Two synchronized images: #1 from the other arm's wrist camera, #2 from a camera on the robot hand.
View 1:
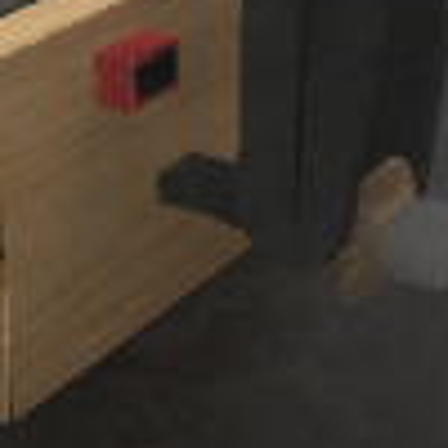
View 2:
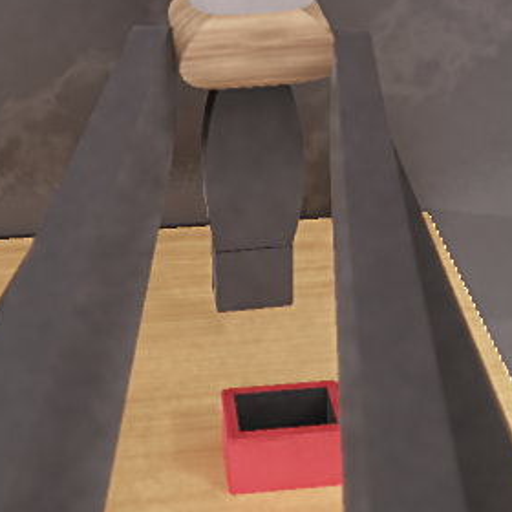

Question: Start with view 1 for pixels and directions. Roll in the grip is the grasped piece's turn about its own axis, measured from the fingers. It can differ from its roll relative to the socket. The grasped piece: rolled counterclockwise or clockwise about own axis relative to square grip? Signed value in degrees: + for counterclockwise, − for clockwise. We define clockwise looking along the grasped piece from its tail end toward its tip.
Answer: 11
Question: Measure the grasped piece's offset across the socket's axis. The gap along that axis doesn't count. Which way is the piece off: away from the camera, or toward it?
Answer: away
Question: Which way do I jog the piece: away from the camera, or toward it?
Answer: toward
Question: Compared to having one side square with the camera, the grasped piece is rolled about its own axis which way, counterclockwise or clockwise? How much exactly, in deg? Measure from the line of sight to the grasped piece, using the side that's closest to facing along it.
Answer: Unclear from this view: somewhere between 10 deg counterclockwise and 41 deg counterclockwise. I'd look again from closer, or from another side.
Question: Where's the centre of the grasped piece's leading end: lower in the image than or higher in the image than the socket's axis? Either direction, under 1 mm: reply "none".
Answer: lower
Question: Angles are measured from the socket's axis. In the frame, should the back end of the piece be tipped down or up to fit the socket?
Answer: down
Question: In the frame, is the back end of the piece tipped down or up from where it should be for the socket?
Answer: up
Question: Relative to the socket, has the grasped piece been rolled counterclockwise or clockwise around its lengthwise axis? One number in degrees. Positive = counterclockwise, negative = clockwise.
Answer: 2
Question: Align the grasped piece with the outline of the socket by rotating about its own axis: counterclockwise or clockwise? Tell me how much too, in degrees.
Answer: clockwise, 2 deg
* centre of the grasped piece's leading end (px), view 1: x=174, y=176
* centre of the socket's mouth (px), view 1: x=156, y=75
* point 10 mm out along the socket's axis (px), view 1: x=200, y=86
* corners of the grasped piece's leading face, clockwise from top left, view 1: x=157, y=174, x=189, y=152, x=191, y=177, x=158, y=200
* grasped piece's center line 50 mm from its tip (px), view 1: x=414, y=239
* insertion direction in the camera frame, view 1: [-0.80, -0.12, 0.58]
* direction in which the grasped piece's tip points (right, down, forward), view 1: [-0.81, -0.09, 0.58]
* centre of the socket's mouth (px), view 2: x=284, y=408
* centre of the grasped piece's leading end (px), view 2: x=252, y=298
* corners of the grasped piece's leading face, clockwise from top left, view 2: x=214, y=290, x=284, y=283, x=291, y=305, x=218, y=313
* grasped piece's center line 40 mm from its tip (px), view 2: x=251, y=48
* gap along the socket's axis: 2 mm
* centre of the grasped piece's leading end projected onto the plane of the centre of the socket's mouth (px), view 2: x=252, y=312
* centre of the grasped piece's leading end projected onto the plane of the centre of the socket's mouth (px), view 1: x=164, y=173
